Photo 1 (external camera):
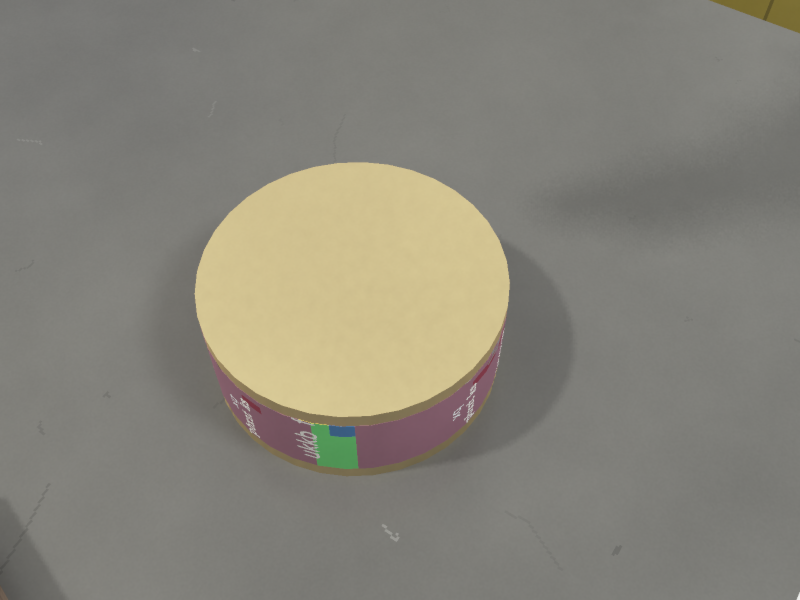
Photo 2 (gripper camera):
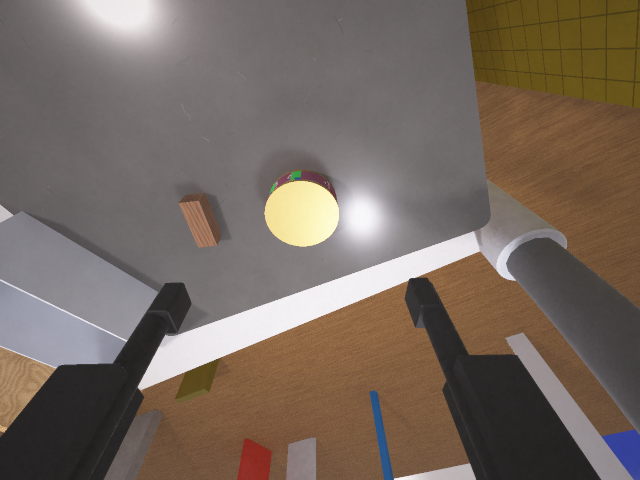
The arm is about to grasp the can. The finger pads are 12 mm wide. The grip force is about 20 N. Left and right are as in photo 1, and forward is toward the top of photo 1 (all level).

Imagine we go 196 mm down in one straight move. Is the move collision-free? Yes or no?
Yes
